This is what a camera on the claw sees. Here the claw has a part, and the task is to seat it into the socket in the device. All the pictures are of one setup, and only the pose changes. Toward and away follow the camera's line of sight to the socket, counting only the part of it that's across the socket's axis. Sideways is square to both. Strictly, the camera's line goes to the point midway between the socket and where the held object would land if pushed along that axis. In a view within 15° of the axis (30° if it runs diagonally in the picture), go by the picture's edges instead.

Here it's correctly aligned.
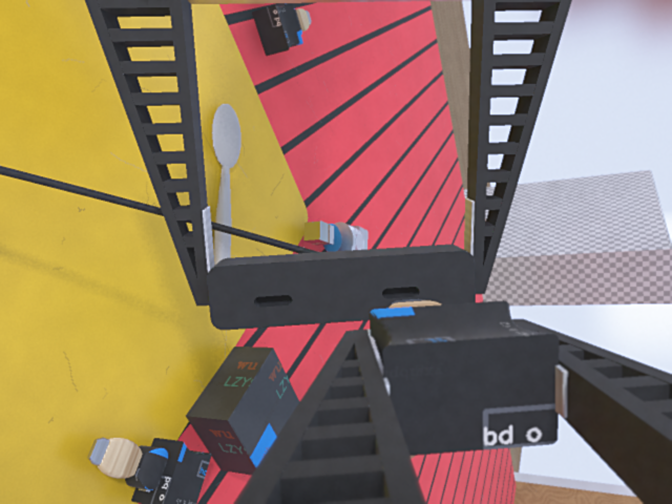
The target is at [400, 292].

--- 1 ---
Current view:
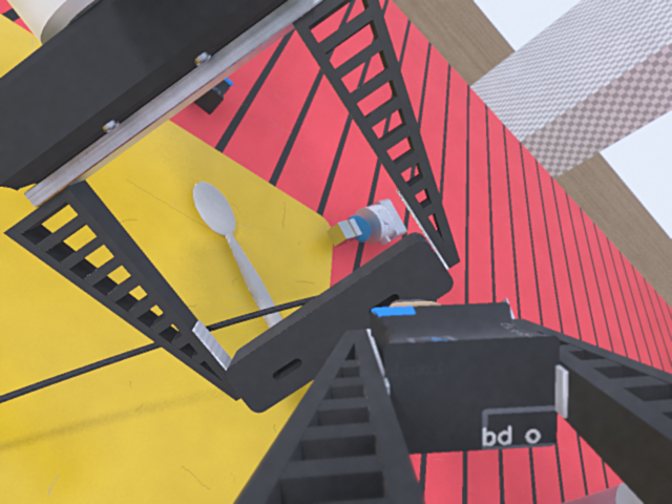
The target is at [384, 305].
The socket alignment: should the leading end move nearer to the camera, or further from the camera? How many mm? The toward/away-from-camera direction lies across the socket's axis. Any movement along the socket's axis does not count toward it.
further, 6.5 mm
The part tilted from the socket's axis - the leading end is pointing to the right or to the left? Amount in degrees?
left, 5 degrees
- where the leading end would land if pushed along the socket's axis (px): [401, 282]

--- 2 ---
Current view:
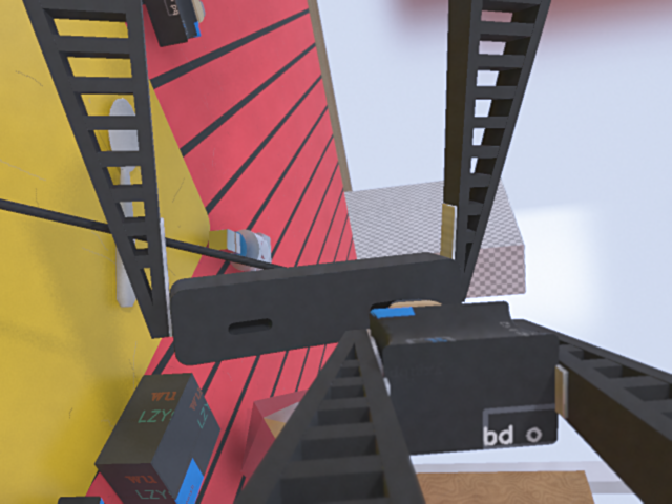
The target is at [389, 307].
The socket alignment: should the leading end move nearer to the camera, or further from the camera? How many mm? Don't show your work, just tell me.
nearer, 4.1 mm
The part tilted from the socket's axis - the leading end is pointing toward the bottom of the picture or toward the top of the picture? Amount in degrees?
up, 8 degrees
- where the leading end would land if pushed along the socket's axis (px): [406, 301]

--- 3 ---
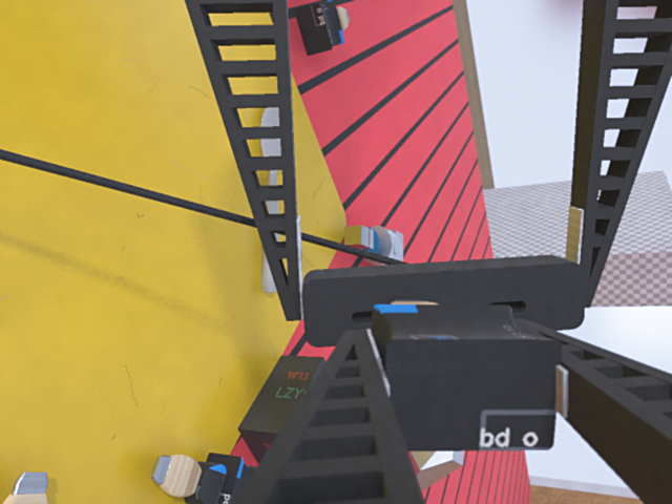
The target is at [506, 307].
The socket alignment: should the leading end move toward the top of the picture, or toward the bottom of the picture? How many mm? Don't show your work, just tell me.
down, 2.0 mm
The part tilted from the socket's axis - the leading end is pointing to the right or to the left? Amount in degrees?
0 degrees
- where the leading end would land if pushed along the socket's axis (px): [407, 302]

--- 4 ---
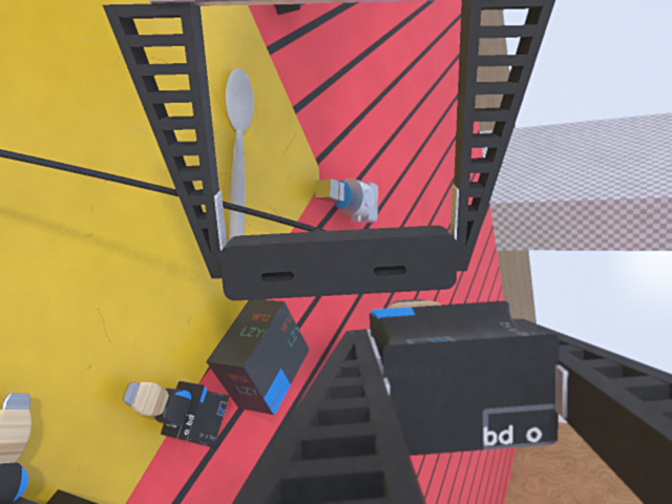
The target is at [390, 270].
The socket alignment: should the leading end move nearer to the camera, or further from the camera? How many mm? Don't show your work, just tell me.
further, 0.7 mm
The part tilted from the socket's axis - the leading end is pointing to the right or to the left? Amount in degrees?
left, 4 degrees
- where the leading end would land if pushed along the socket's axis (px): [395, 267]

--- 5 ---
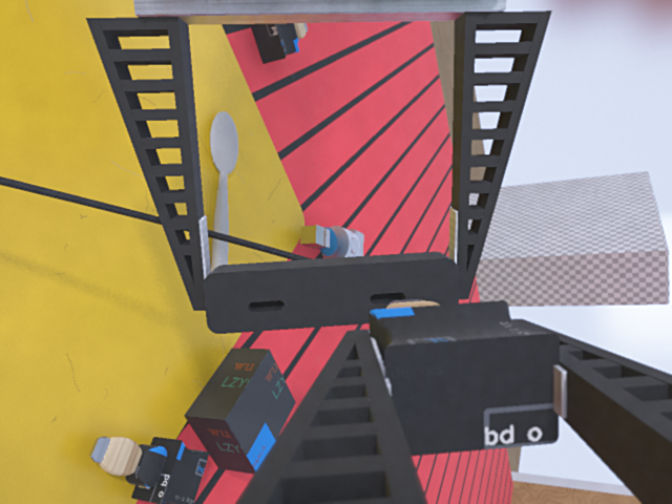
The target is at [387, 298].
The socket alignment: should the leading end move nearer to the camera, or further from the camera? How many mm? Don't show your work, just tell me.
further, 2.1 mm
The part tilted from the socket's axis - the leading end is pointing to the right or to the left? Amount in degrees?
left, 1 degree
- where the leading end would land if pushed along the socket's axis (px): [394, 287]

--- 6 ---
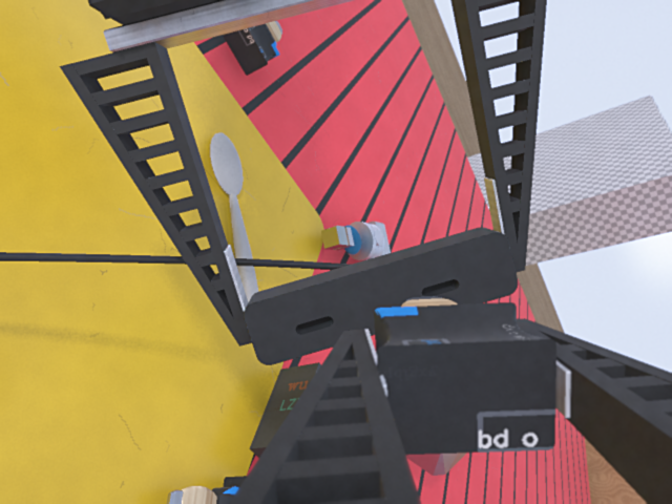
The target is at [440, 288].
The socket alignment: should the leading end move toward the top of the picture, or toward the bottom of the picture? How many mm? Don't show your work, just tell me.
up, 1.5 mm
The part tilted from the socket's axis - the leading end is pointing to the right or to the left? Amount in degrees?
right, 5 degrees
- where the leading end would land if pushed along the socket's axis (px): [418, 293]

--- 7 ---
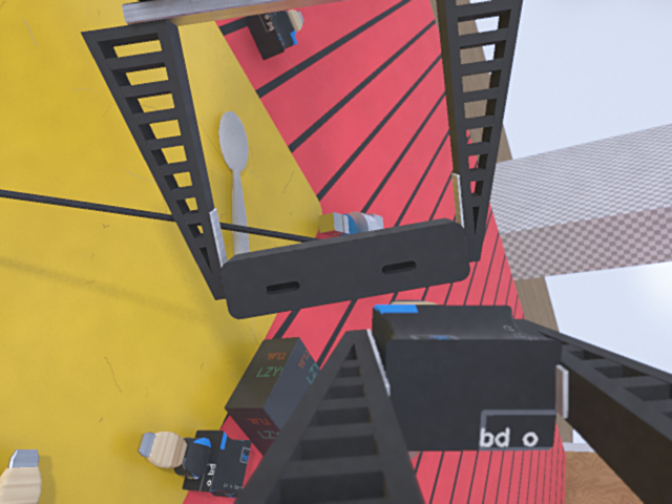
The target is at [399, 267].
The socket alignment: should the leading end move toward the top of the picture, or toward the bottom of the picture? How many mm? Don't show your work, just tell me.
up, 5.4 mm
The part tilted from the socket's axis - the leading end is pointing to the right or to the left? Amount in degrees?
left, 2 degrees
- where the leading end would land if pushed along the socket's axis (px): [397, 282]
